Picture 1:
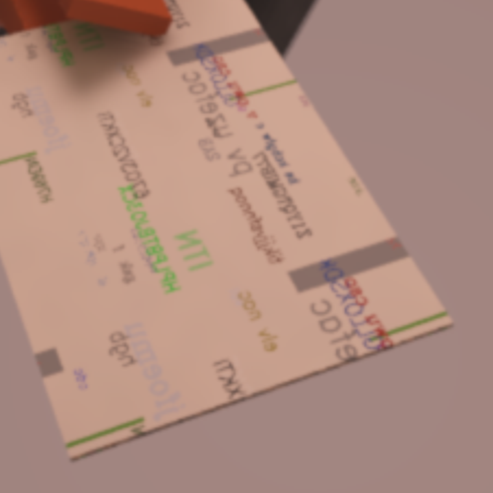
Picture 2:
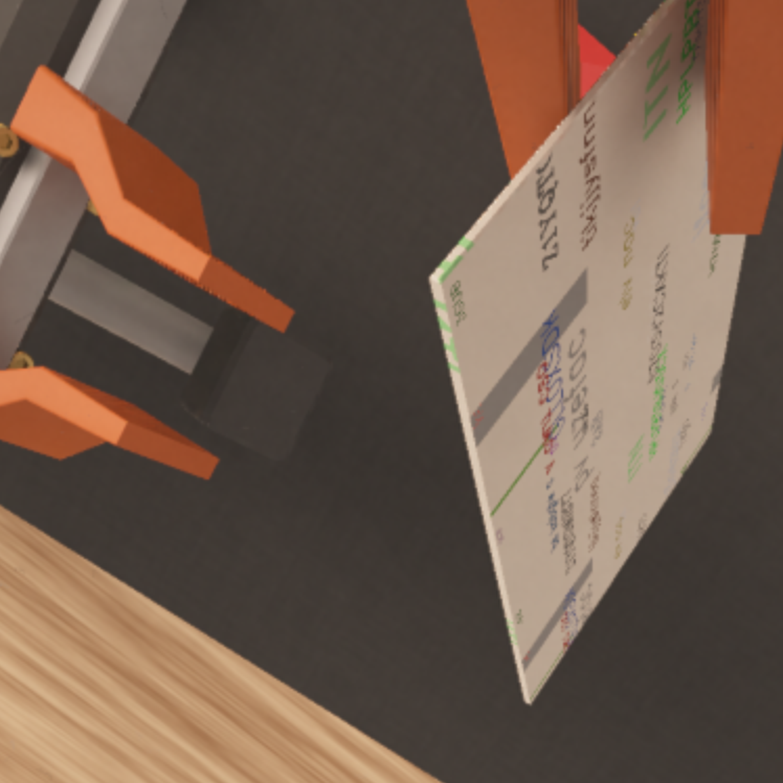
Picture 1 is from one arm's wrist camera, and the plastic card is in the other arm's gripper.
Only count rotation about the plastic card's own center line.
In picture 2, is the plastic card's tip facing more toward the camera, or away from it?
away

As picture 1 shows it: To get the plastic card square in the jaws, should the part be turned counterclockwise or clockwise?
clockwise

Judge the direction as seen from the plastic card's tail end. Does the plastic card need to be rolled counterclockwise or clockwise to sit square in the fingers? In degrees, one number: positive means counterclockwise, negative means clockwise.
30

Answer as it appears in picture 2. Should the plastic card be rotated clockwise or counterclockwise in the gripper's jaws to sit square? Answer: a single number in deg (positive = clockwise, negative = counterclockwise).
-30
